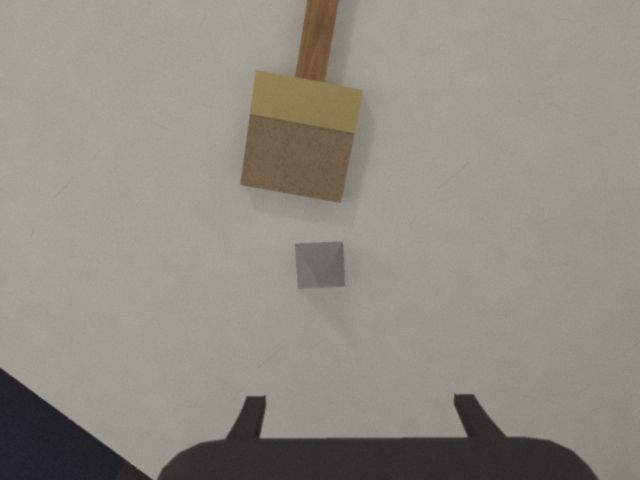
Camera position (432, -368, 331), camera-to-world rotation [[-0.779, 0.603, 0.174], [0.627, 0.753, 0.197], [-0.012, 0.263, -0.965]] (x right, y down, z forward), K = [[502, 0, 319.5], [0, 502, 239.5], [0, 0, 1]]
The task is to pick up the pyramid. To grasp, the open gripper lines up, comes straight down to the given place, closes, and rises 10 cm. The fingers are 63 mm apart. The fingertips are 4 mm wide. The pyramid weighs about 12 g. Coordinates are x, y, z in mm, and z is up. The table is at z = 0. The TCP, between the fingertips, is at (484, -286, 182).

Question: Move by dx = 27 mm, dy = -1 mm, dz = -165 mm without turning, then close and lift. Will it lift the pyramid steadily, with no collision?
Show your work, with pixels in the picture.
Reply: Open fingertips: (263, 279) and (358, 278)
Their height above the table: 17 mm
Way in: clear.
The fingers overlap it by 16 mm from their tips.
Width at the pads: 17 mm
Once gripped, the pads press on it about 25° from head-on.
Weight: about 12 g
Center of mass: (319, 269), 4 mm horizontally from the middle of where it's gripped
The pads can hold that.
Answer: Yes

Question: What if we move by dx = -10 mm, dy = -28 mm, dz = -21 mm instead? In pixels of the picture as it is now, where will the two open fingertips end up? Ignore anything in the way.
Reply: (244, 297) and (418, 296)
